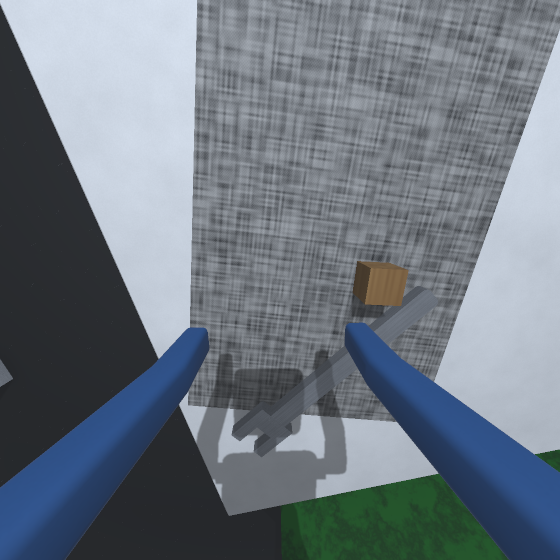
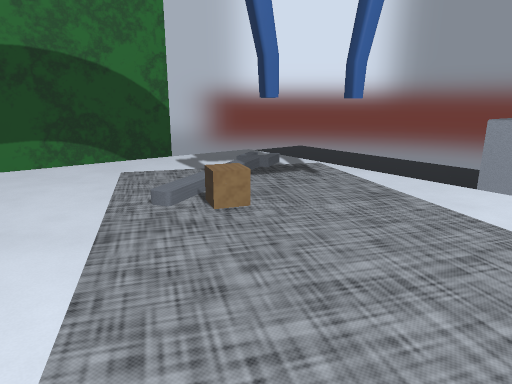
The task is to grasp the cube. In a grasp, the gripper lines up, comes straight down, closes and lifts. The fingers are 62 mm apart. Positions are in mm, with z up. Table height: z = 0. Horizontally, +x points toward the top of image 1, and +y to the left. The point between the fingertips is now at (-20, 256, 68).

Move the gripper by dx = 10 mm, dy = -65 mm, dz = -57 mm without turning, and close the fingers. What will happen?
It's held firmly, and lifts cleanly.

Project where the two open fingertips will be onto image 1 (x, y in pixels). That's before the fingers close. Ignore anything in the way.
(325, 282) and (414, 280)

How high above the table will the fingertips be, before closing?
11 mm
